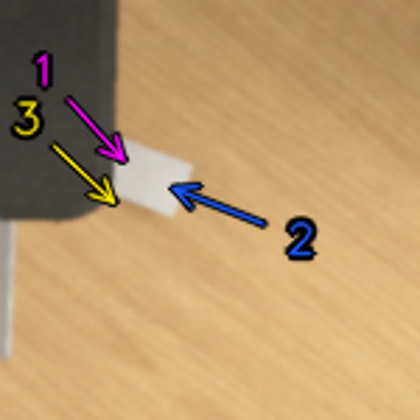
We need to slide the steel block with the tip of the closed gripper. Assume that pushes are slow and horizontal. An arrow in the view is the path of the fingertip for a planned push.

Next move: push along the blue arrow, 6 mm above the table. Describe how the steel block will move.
It slides along with almost no turn.
